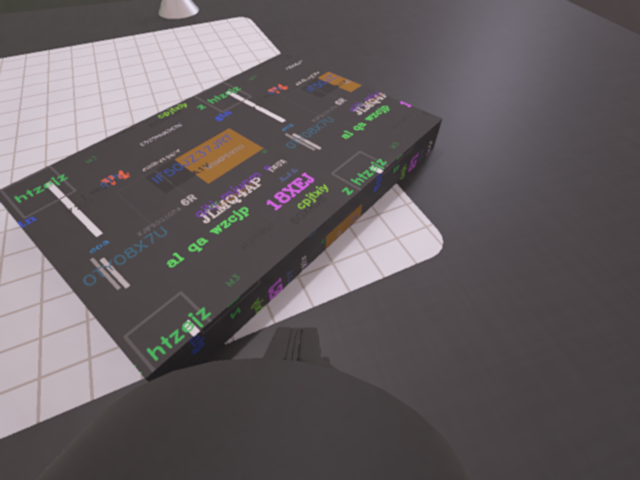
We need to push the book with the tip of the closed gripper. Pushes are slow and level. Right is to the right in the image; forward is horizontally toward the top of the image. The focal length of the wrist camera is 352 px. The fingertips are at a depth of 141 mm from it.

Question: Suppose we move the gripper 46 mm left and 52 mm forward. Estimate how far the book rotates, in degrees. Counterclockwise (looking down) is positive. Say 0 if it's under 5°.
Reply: -15
